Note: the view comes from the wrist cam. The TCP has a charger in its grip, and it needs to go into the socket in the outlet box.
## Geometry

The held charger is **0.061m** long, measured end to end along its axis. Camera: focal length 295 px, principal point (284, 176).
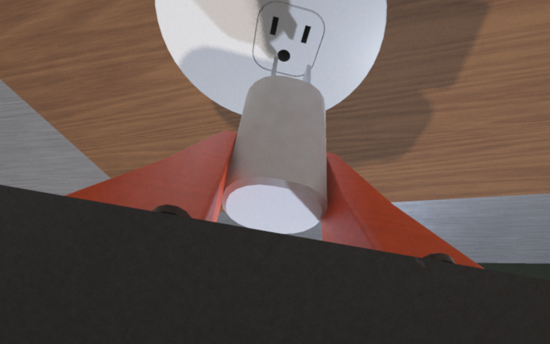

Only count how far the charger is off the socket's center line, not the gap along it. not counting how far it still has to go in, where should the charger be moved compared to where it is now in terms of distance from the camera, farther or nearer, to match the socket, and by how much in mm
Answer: nearer, 8 mm
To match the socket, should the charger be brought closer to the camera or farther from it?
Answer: Closer
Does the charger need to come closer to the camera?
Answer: Yes.
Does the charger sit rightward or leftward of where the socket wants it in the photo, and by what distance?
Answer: Rightward, 2 mm
